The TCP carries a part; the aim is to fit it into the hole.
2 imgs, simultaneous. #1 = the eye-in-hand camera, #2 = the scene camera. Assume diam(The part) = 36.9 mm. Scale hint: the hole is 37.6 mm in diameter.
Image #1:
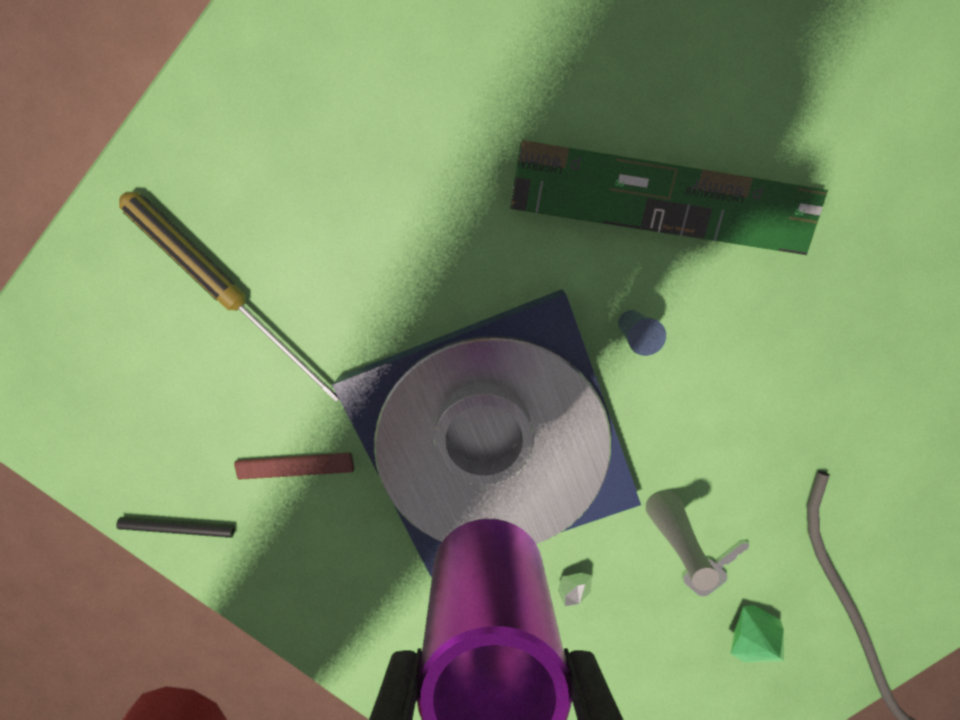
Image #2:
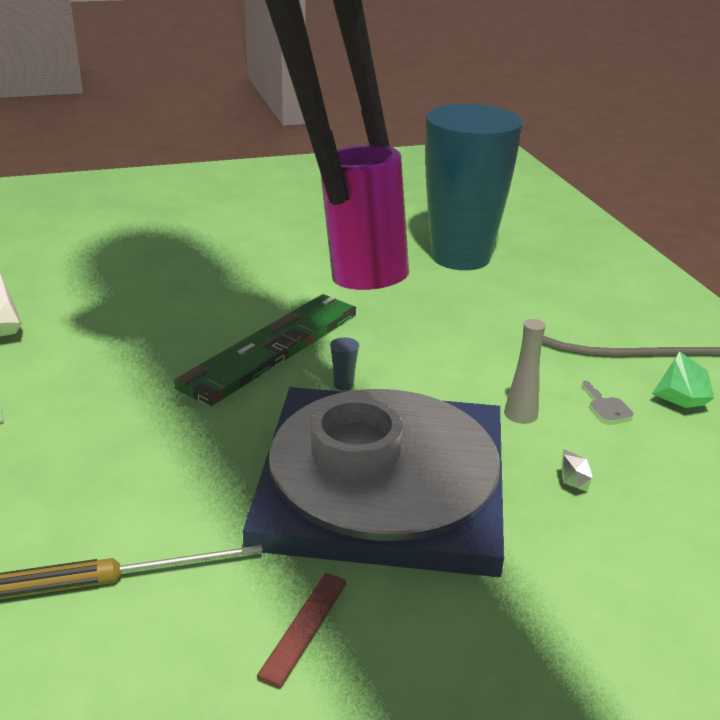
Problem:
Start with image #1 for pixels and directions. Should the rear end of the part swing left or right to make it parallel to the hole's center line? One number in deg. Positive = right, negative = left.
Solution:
-1
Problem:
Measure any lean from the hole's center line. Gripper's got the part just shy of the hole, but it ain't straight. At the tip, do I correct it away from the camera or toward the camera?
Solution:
Toward
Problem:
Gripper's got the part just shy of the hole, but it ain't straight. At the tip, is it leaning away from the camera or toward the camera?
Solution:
Away
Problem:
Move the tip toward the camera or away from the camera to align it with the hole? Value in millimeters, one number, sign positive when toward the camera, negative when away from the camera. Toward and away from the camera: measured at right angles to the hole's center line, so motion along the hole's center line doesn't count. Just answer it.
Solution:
4.6
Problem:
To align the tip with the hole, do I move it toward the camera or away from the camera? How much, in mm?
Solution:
toward, 4.6 mm
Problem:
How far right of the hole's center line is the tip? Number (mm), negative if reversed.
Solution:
0.5
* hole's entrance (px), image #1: (484, 441)
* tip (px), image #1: (488, 569)
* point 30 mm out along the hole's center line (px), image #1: (484, 471)
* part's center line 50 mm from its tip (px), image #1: (493, 678)
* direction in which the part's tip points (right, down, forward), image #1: [-0.01, -0.17, 0.98]
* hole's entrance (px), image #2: (356, 422)
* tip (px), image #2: (370, 274)
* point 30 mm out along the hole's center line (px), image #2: (358, 375)
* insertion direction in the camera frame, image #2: [-0.03, 0.84, 0.53]
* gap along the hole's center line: 89.0 mm
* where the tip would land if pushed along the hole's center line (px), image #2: (364, 424)
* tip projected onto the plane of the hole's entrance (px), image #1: (485, 449)
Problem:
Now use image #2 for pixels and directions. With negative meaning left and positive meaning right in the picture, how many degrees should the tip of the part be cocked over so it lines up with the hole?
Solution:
-7°
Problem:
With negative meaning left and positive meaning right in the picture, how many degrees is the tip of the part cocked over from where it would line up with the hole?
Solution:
7°
